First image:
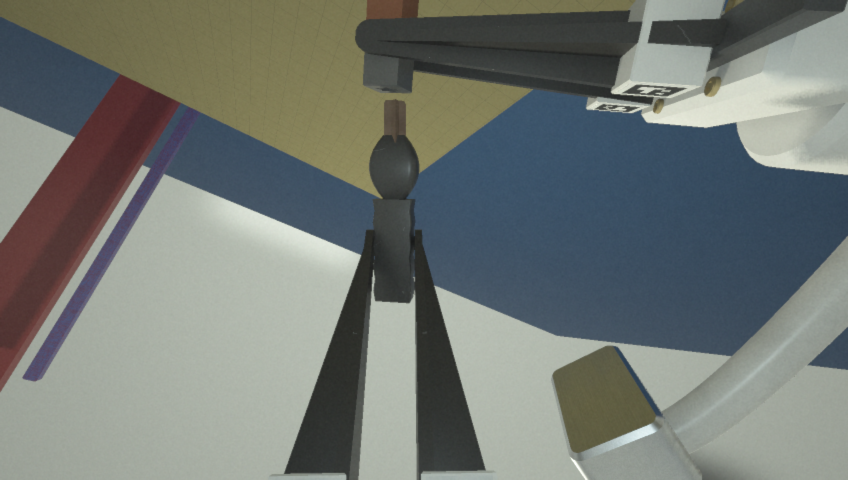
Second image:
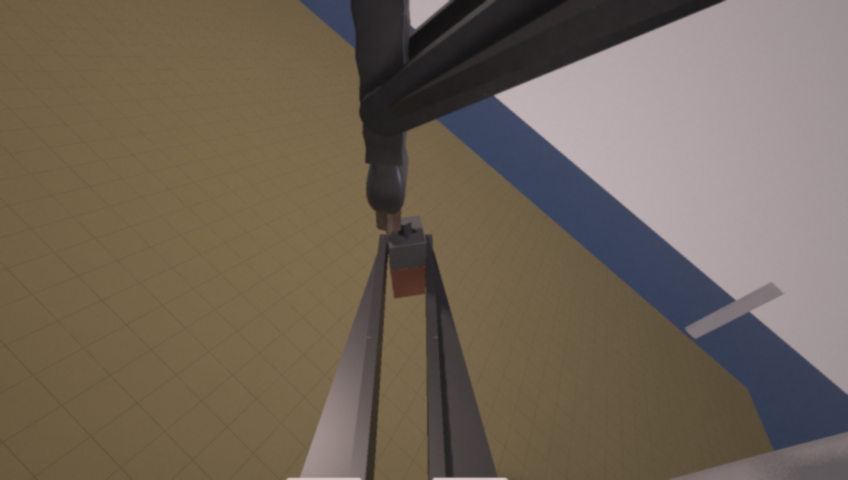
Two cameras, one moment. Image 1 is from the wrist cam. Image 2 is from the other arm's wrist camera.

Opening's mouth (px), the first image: (387, 89)
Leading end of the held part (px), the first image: (394, 101)
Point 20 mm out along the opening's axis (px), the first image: (384, 146)
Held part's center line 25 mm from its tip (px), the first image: (394, 169)
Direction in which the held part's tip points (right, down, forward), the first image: [0.01, -0.99, -0.14]
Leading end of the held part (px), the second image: (389, 227)
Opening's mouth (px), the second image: (405, 230)
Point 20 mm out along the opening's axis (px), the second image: (403, 187)
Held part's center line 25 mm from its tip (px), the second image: (387, 175)
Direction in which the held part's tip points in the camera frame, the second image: [-0.05, 0.58, 0.81]
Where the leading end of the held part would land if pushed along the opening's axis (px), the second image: (389, 233)
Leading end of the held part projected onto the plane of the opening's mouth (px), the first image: (395, 92)
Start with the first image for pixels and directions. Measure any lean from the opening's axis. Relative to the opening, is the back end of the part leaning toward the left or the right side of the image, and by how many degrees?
Toward the right side, 4 degrees
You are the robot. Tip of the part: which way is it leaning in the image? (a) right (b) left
b
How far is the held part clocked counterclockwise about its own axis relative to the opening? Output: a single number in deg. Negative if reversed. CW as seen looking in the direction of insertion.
-13
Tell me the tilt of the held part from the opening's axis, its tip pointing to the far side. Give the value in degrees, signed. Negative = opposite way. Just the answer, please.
4
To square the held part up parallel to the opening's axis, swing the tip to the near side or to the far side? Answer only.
Near side
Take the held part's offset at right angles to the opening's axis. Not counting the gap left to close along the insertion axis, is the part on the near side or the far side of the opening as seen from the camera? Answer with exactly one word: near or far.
far
